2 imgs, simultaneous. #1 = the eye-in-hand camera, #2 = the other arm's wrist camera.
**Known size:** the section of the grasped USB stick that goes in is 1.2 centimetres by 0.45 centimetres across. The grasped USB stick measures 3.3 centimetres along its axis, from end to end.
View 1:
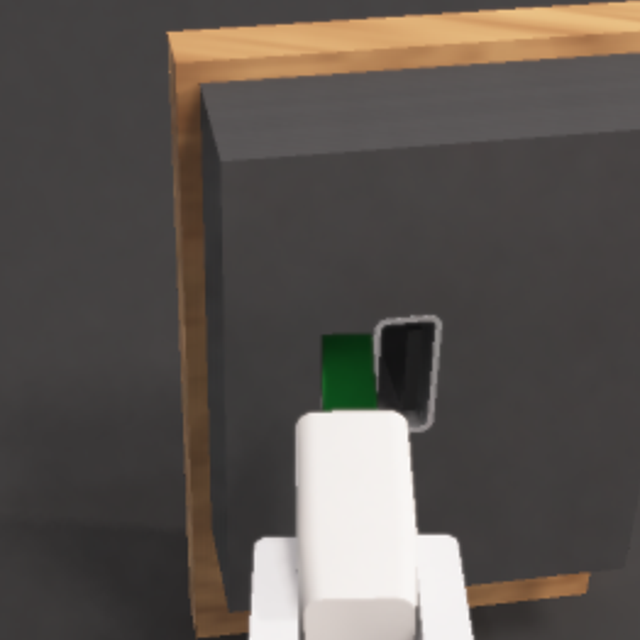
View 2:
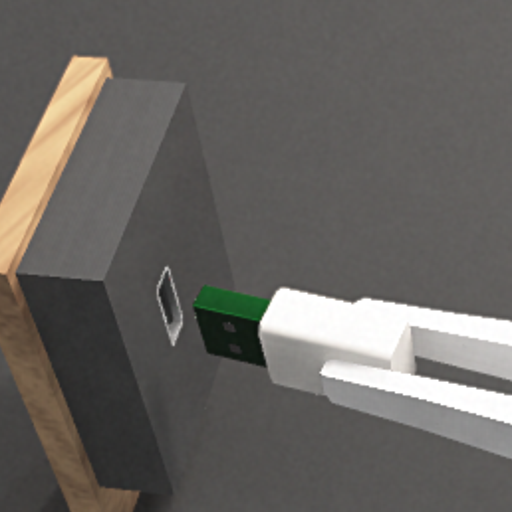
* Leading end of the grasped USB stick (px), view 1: (346, 387)
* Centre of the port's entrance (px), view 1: (404, 377)
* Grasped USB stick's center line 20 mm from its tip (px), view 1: (353, 541)
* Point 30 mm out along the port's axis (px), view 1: (482, 596)
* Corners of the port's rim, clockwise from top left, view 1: (380, 324), (436, 319), (426, 426), (374, 431)
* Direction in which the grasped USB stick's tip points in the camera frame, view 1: [-0.01, -0.69, 0.72]
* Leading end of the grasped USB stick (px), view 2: (204, 319)
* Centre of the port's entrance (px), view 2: (170, 306)
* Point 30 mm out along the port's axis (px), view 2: (349, 323)
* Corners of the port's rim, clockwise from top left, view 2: (166, 267), (181, 320), (173, 343), (157, 291)
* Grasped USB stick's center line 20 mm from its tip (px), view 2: (323, 347)
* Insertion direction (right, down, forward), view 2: [-0.98, -0.10, 0.17]
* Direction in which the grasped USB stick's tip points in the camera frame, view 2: [-0.94, -0.22, 0.27]
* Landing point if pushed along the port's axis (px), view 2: (147, 313)
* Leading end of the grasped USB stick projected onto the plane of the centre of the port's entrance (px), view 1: (327, 325)
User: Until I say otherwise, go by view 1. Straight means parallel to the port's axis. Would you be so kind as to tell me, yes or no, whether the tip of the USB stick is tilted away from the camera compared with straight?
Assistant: Yes
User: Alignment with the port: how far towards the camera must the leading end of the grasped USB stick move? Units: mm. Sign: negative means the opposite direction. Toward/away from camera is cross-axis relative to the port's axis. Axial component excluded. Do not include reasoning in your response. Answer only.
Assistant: -8.8
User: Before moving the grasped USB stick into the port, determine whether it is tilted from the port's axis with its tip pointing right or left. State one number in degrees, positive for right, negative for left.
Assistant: 9
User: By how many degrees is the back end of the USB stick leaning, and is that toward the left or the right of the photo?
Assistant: 9°, toward the left.
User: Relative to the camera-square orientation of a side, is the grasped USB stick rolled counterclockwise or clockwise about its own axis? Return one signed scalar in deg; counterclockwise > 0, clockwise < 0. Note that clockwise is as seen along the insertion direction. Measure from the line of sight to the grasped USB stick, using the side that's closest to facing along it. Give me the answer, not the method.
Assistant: -2
